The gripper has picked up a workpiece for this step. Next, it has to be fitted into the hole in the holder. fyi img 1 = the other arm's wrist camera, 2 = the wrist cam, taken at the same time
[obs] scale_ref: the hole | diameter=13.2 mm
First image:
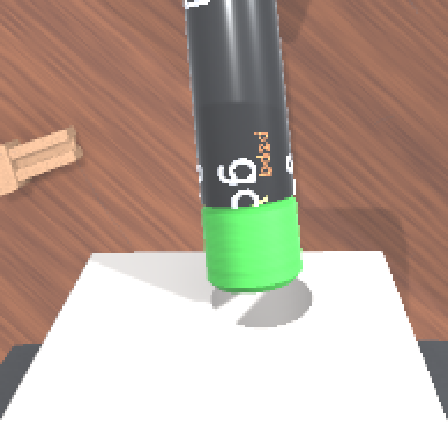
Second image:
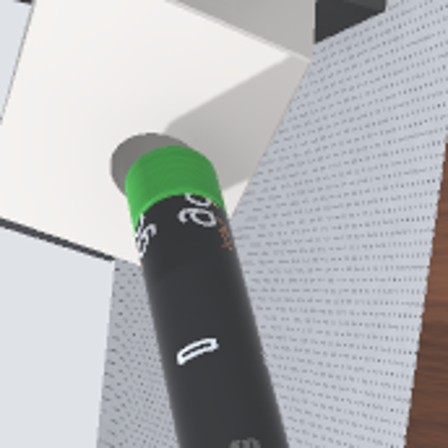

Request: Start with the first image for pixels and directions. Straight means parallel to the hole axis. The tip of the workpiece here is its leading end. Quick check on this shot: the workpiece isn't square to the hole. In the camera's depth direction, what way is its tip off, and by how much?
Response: Toward the camera, 13°

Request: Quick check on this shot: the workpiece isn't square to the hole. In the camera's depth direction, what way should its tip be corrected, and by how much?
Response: Away from the camera, 13°

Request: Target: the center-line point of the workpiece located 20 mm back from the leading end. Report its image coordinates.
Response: (241, 127)

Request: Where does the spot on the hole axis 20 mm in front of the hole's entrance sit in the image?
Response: (261, 148)

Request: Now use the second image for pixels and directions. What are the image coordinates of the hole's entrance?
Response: (158, 173)

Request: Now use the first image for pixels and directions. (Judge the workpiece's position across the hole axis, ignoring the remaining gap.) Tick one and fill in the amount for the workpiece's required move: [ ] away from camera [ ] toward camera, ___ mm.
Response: Toward camera, 1.6 mm

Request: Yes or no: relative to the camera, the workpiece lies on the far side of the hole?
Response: Yes

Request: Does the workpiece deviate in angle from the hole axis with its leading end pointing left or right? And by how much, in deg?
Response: right, 5°

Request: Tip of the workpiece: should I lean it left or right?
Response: Left.

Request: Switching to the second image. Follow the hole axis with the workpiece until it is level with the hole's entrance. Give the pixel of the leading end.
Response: (171, 172)

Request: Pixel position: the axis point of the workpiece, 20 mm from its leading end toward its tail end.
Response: (194, 280)

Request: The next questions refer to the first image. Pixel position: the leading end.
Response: (255, 279)

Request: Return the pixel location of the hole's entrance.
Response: (262, 296)

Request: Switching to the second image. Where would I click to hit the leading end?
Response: (170, 179)

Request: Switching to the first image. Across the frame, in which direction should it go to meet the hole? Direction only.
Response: right

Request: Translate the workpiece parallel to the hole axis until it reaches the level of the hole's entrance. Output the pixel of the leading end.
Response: (255, 289)

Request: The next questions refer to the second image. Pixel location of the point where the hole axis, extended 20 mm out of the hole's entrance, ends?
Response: (143, 274)

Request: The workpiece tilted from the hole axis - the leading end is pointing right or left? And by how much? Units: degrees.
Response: left, 14°

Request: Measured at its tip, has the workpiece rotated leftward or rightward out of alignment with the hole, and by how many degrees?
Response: Leftward, 14°
